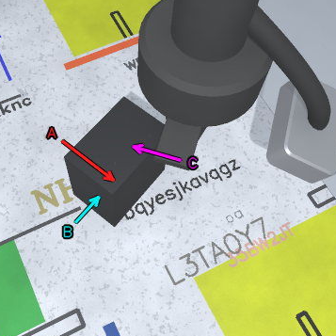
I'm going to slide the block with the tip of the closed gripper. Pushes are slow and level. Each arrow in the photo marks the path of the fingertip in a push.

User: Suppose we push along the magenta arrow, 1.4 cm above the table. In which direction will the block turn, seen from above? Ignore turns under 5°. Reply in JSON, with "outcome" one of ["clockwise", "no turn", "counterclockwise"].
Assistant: {"outcome": "counterclockwise"}
